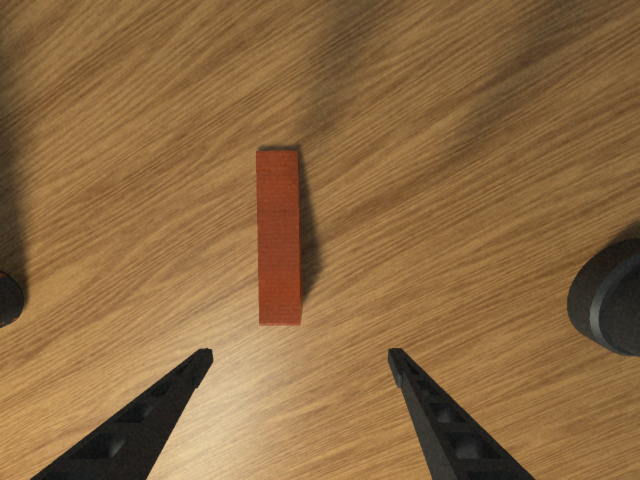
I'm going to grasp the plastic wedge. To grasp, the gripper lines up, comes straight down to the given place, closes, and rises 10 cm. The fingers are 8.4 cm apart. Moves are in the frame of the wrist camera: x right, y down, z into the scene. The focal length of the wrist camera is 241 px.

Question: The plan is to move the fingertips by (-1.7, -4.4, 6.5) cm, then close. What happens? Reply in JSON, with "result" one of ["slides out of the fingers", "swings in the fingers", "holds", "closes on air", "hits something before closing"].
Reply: {"result": "holds"}

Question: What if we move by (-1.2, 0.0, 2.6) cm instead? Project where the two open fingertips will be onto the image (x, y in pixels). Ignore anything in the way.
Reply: (212, 333) and (355, 333)

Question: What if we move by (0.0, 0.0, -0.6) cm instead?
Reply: (207, 361) and (391, 360)

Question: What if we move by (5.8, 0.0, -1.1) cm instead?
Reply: (335, 366) and (528, 366)

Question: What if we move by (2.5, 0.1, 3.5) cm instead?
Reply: (278, 330) and (412, 329)

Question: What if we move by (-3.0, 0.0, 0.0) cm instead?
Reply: (151, 354) and (325, 354)

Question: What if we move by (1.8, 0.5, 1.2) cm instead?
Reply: (257, 352) and (414, 352)
